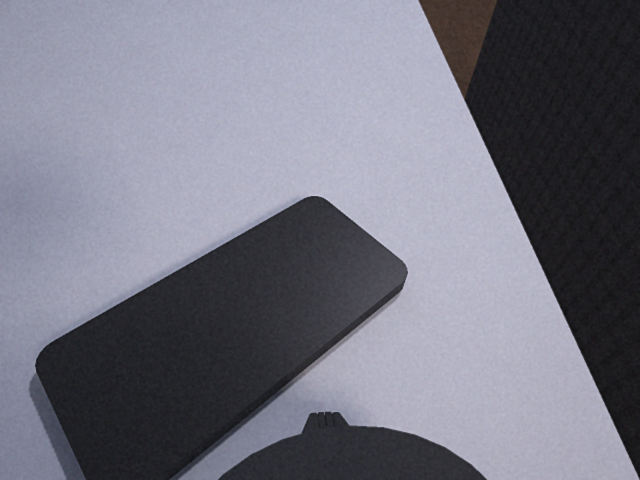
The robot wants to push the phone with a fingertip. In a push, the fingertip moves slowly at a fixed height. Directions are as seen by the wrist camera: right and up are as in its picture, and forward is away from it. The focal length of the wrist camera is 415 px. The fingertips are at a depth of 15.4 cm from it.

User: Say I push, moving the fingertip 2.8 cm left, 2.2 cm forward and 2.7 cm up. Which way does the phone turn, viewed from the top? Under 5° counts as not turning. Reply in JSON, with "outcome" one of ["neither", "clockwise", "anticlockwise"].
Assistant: {"outcome": "neither"}

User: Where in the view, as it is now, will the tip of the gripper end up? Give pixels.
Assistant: (258, 340)

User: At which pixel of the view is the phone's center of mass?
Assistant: (241, 314)

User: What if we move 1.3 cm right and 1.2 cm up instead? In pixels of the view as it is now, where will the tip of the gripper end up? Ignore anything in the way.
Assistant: (360, 394)
